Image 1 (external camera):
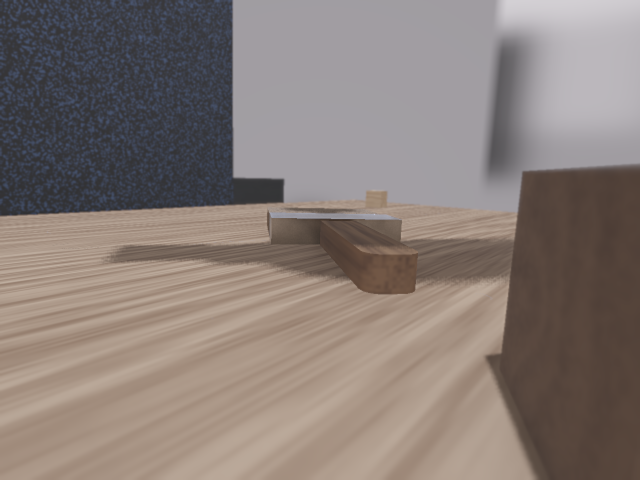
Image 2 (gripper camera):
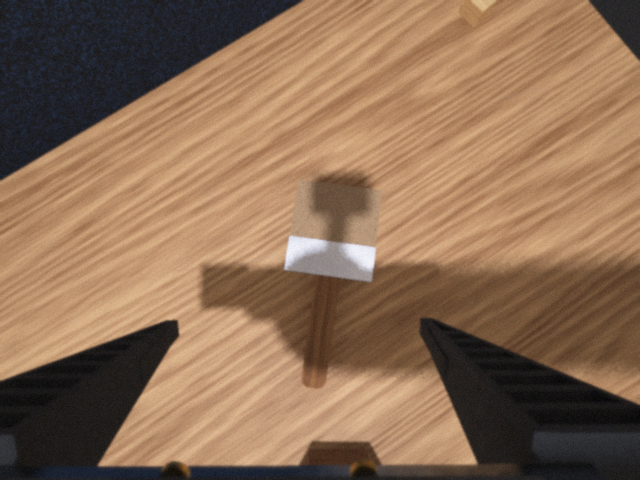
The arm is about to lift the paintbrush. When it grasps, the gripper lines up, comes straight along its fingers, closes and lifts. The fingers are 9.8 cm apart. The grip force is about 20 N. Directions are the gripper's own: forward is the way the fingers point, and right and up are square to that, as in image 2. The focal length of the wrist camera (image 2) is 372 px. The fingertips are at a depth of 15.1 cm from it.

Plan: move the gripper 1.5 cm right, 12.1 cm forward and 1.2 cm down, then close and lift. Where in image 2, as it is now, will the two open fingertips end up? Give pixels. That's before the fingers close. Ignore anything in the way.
(263, 270) and (397, 269)

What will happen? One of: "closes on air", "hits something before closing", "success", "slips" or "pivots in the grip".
closes on air
